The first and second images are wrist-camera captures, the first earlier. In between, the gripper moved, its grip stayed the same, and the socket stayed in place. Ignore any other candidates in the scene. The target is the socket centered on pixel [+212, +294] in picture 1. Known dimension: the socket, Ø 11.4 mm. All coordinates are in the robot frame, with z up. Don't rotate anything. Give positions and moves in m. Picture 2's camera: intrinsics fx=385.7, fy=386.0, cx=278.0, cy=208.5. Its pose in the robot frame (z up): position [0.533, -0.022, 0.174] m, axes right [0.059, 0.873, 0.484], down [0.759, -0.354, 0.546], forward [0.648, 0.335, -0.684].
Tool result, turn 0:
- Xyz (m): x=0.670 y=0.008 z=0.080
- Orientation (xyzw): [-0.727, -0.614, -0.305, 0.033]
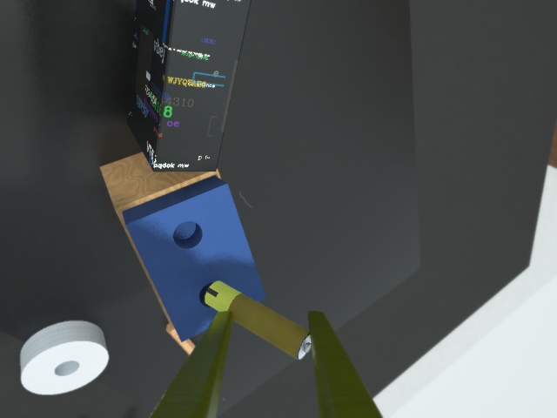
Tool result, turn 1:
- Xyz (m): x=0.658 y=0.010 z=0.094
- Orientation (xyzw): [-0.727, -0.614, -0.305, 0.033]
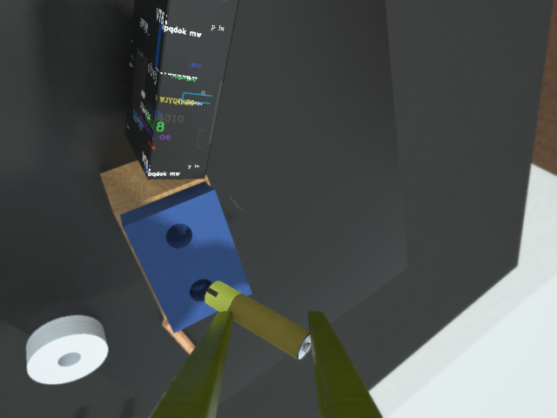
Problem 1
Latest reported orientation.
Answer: [-0.727, -0.614, -0.305, 0.033]

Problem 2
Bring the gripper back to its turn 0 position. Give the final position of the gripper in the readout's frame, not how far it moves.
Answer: x=0.670 y=0.008 z=0.080

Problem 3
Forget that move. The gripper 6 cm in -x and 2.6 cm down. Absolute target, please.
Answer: x=0.598 y=0.010 z=0.068
